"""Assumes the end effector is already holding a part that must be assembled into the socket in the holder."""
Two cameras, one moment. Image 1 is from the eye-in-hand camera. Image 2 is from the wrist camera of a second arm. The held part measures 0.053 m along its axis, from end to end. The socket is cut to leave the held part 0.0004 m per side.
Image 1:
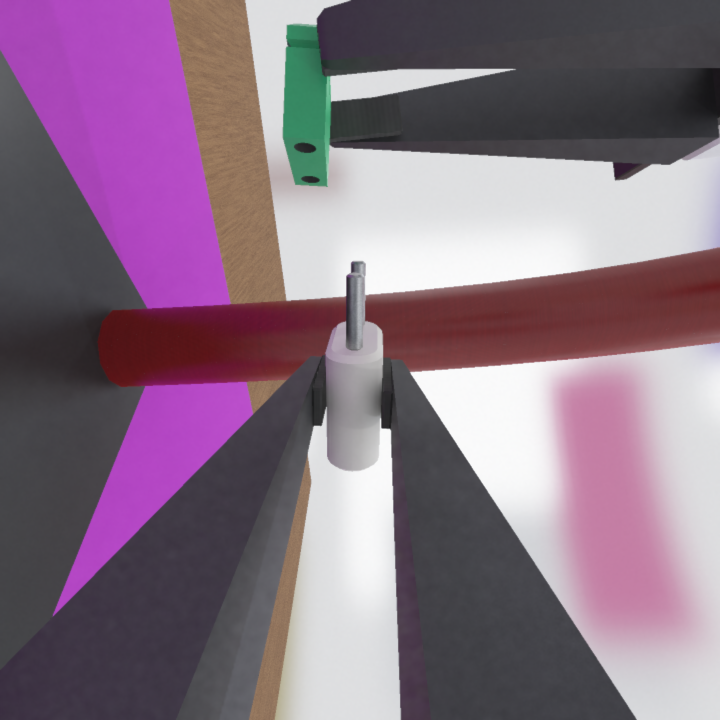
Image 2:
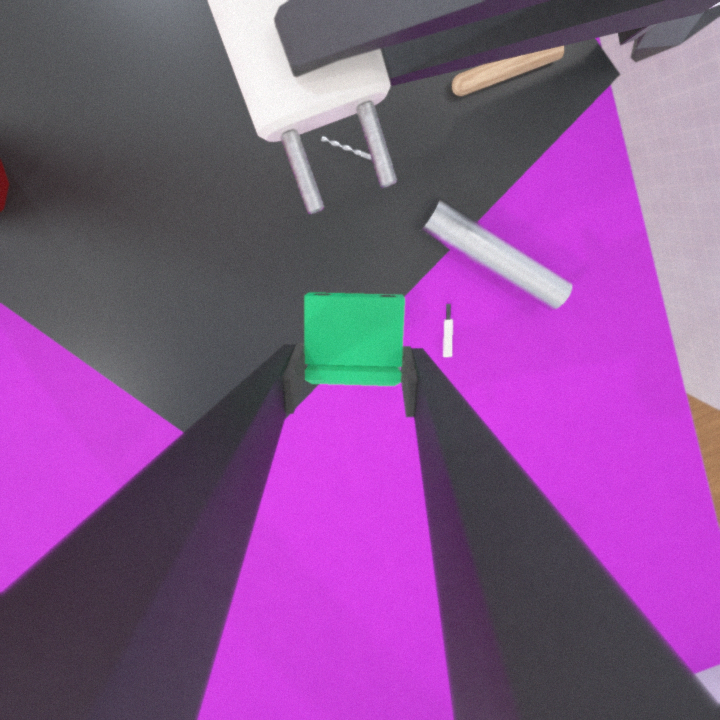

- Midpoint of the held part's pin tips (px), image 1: [356, 267]
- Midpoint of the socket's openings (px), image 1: [308, 165]
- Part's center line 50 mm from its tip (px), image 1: [354, 433]
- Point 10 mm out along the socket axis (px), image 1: [306, 204]
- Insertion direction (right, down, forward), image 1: [0.04, -1.00, -0.01]
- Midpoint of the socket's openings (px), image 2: [355, 295]
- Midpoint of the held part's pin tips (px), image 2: [352, 198]
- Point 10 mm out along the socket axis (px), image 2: [355, 260]
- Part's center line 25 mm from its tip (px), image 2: [317, 90]
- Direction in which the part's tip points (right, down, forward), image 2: [0.33, 0.91, 0.26]
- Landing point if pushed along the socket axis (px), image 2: [350, 301]
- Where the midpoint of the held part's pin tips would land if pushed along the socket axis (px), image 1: [360, 169]
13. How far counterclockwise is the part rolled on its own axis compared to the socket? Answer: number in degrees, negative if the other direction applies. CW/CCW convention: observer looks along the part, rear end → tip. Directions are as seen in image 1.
4
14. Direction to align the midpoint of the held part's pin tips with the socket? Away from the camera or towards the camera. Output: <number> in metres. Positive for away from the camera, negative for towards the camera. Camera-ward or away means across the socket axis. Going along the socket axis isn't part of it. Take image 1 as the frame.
-0.0003
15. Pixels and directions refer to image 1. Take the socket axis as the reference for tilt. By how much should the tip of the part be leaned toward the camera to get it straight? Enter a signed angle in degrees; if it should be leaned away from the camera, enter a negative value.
-20°
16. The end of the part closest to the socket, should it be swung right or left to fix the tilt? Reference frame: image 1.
It should be swung right.
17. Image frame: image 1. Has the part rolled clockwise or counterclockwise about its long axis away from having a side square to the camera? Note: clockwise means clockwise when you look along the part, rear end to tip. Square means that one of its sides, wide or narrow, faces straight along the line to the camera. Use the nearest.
Counterclockwise
